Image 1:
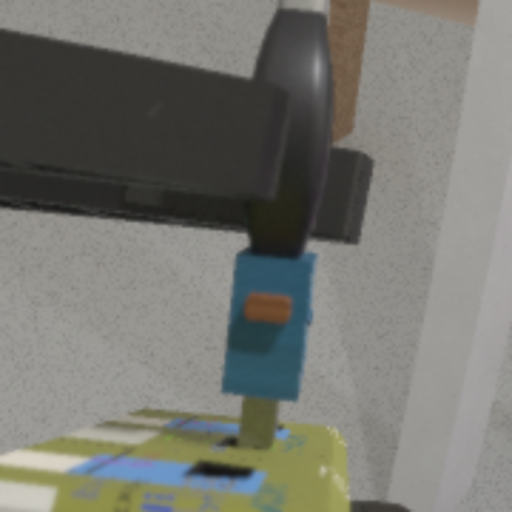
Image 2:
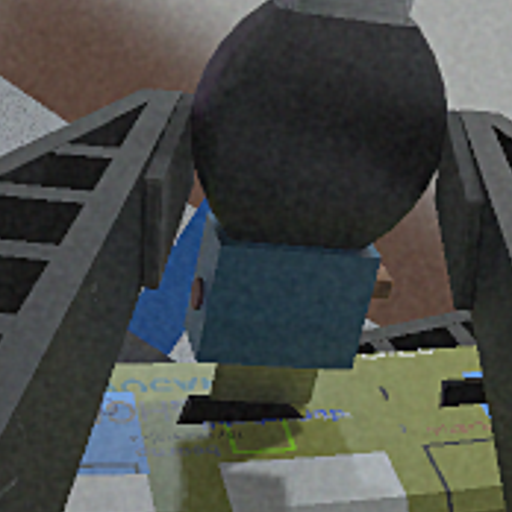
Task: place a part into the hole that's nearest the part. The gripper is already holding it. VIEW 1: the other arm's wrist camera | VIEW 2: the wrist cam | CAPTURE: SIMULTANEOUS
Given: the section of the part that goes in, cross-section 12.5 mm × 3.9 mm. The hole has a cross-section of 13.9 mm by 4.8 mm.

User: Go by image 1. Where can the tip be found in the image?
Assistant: [258, 439]
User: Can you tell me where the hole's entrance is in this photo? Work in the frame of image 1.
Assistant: [246, 443]
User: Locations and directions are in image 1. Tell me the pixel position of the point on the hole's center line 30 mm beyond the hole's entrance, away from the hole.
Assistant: [270, 192]
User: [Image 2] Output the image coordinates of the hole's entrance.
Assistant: [236, 407]
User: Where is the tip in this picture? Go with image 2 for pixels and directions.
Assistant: [256, 393]
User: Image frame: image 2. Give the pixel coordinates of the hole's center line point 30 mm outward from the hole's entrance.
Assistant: [256, 185]
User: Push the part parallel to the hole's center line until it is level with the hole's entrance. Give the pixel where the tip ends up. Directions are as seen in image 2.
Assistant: [255, 399]
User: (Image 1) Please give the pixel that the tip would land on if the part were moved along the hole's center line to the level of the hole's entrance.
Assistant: [257, 446]
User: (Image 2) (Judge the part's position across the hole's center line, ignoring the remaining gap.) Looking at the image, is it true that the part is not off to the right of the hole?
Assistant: No
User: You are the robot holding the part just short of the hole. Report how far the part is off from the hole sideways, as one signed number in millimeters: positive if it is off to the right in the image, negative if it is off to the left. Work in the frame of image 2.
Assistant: +2.2 mm
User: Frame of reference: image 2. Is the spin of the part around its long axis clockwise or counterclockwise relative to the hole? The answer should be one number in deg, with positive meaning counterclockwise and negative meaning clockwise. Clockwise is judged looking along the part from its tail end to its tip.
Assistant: 0.3
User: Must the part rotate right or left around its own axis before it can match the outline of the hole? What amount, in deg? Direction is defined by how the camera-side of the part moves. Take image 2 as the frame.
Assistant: Left, 0.3°
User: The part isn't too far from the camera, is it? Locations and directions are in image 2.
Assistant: Yes, it is.
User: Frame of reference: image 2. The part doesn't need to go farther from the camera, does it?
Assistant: No, it doesn't.
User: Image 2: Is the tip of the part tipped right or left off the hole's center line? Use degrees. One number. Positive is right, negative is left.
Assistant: -6.8
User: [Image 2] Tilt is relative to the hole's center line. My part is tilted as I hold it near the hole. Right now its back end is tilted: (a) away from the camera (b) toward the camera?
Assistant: a
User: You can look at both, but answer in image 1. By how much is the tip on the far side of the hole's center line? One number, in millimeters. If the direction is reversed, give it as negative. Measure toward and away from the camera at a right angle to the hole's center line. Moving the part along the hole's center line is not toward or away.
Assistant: -2.7
